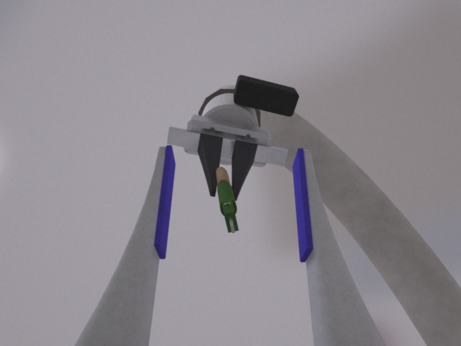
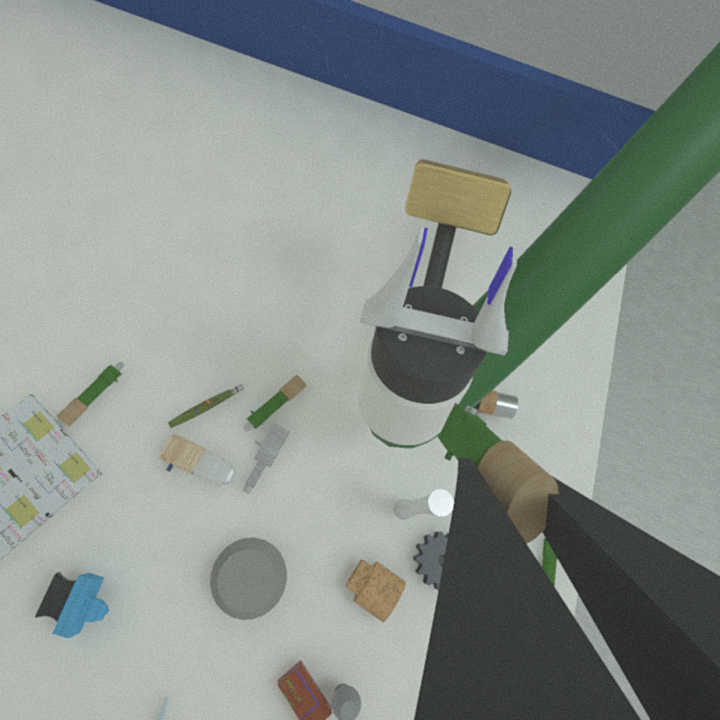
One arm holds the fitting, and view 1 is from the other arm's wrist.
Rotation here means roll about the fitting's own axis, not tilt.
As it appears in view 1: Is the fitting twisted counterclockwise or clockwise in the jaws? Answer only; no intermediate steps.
Counterclockwise
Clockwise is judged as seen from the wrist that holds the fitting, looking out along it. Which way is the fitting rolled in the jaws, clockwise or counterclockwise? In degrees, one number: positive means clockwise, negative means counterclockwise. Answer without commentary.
23
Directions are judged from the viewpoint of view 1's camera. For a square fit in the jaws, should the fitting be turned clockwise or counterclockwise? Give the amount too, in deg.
23° clockwise
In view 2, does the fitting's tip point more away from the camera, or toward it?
Away
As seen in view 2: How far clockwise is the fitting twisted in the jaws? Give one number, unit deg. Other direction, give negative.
23
